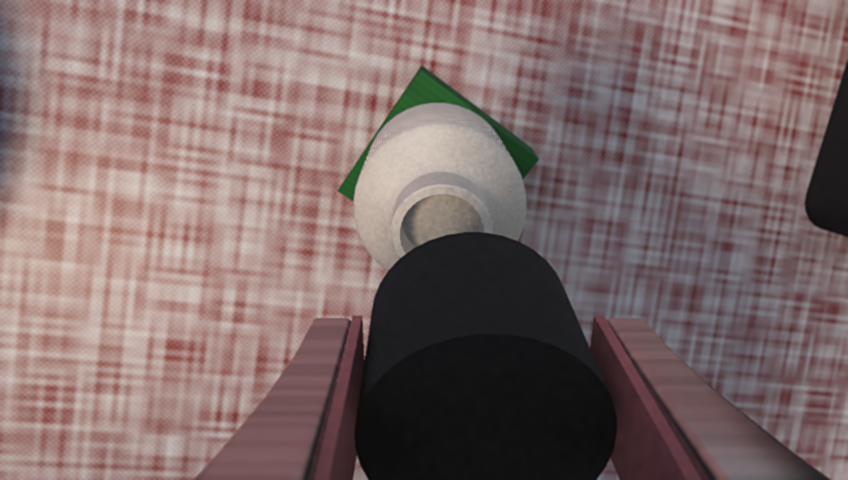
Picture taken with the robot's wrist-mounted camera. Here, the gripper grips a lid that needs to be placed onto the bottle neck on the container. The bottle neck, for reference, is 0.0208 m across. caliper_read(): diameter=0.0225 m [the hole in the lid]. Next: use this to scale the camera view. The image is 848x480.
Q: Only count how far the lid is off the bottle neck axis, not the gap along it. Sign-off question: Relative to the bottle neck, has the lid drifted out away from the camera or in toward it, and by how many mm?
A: In toward the camera, 4.2 mm
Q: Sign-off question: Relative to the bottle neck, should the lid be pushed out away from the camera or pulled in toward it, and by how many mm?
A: Out away from the camera, 4.2 mm
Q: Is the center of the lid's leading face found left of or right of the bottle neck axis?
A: right
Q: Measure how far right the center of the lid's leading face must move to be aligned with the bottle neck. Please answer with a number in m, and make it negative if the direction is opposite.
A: -0.0028
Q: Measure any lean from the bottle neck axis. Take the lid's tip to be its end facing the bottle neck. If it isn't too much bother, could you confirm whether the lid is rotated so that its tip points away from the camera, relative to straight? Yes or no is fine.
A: No
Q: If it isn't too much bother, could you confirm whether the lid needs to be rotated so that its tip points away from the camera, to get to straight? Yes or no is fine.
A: Yes
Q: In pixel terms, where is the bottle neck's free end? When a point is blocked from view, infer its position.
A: x=441, y=234
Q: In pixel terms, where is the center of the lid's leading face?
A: x=469, y=319
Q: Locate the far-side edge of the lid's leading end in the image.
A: x=477, y=394
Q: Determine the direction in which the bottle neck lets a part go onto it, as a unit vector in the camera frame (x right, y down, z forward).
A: [0.00, -0.37, 0.93]
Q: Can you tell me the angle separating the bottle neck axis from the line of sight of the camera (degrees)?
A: 21°
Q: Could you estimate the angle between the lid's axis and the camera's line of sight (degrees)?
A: 34°
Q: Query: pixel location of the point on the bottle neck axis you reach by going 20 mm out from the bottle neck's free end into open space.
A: x=445, y=277
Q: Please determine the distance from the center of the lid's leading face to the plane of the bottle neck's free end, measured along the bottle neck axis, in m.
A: 0.0423 m
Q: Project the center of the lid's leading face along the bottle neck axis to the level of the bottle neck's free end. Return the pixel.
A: x=453, y=213
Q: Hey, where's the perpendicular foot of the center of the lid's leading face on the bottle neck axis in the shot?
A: x=451, y=349
